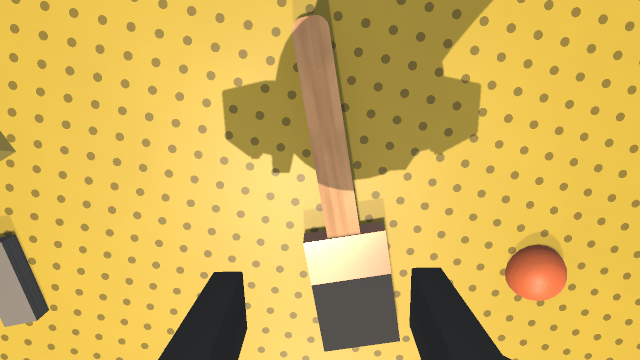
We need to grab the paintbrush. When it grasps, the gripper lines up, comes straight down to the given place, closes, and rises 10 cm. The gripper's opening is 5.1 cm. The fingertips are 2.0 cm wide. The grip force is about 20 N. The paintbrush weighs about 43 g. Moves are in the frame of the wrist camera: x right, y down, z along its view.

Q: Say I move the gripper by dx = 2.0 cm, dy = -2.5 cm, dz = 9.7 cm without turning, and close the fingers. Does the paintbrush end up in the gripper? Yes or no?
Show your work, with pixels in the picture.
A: Open fingertips: (315, 203) and (407, 201)
Their height above the table: 0.4 cm
Way in: clear.
The fingers overlap it by 0.8 cm from their tips.
Width at the pads: 1.7 cm
Once gripped, the pads press on it head-on.
Weight: about 43 g
Center of mass: (342, 228), 1.4 cm horizontally from the middle of where it's gripped
The pads can hold that.
Answer: Yes

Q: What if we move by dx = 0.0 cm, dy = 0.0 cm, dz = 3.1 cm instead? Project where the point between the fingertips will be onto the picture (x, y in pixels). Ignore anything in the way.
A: (326, 275)

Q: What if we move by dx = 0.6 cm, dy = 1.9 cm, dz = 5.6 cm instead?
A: (338, 305)

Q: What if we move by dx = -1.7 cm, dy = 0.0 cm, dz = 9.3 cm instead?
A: (293, 248)

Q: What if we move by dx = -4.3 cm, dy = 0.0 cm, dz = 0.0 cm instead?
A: (188, 299)

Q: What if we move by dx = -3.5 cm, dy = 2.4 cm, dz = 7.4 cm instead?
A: (252, 305)

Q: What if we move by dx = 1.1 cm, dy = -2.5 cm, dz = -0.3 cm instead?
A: (362, 219)

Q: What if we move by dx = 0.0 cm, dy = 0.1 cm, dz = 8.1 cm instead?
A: (324, 254)
